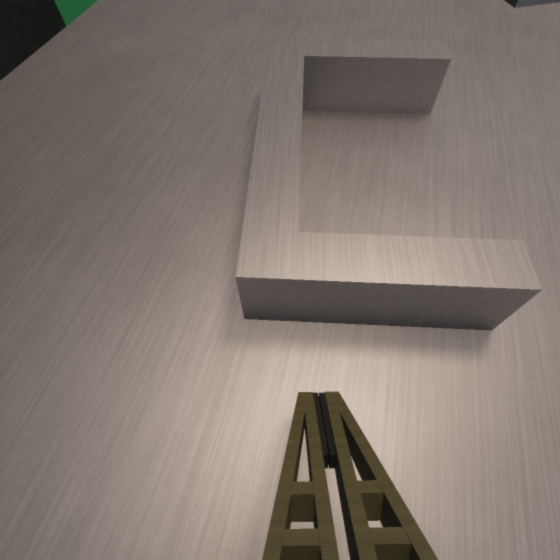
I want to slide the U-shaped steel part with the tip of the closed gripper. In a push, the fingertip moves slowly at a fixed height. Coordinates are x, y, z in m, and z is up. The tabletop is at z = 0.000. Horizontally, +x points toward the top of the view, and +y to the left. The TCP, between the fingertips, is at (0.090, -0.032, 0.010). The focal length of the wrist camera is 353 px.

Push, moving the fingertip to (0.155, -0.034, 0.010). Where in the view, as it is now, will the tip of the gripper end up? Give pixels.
(312, 217)

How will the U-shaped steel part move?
It slides along with almost no turn.
